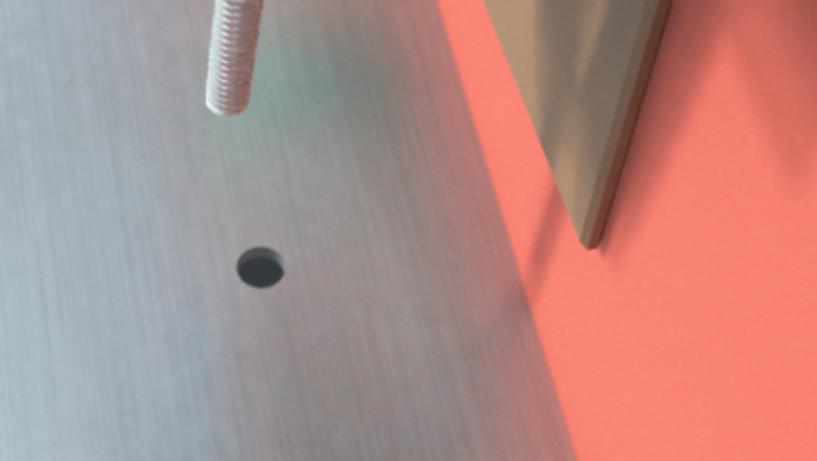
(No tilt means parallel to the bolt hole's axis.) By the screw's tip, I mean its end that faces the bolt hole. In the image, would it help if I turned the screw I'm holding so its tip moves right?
Yes

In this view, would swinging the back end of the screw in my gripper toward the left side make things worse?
No

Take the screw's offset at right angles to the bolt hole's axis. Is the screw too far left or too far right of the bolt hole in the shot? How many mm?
Left, 2.8 mm

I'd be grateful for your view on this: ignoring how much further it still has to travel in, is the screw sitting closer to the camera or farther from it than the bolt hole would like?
farther

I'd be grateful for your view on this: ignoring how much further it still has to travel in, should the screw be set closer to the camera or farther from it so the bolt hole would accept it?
closer
